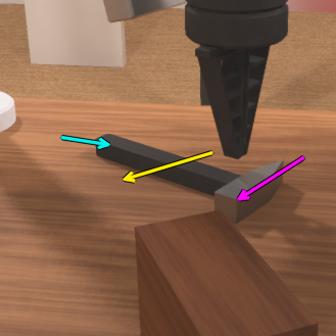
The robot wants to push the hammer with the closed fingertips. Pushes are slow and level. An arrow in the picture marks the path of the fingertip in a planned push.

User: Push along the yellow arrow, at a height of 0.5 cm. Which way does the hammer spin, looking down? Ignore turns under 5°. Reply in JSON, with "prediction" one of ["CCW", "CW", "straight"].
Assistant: {"prediction": "CCW"}
